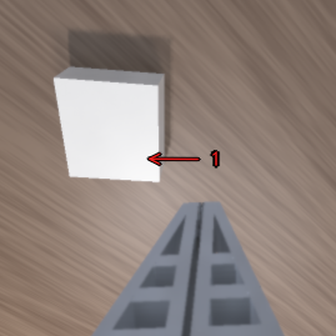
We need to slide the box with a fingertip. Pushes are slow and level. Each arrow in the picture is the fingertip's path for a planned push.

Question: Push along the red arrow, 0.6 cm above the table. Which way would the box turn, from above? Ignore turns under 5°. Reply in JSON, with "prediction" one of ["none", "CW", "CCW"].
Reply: {"prediction": "CW"}

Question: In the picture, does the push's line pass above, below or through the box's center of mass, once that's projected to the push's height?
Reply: Below it

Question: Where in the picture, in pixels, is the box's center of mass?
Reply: [115, 126]

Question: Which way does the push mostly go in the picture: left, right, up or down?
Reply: left

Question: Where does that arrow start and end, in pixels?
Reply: From [198, 159] to [149, 158]
